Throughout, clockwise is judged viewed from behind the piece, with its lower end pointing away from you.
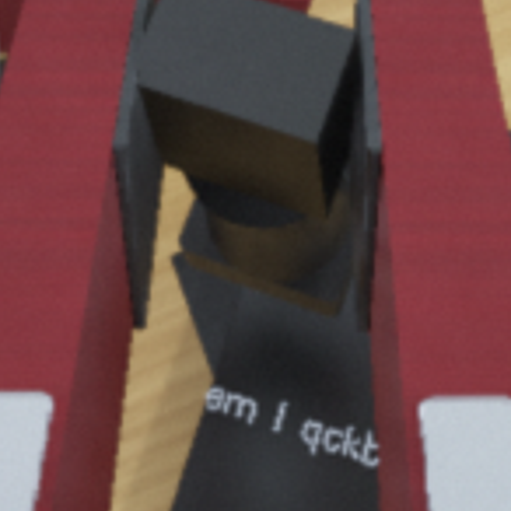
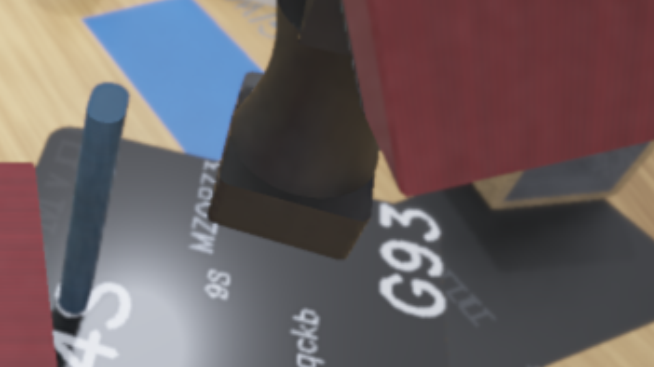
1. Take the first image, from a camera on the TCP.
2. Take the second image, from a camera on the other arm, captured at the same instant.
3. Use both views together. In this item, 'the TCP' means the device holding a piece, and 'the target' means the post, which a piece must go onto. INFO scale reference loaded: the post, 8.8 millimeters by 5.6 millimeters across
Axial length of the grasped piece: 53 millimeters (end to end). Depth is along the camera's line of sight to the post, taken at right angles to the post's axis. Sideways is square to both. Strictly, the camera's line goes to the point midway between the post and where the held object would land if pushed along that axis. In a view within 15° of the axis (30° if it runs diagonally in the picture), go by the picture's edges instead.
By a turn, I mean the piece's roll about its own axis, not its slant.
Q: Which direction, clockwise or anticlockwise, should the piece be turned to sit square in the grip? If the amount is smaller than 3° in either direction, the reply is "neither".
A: anticlockwise
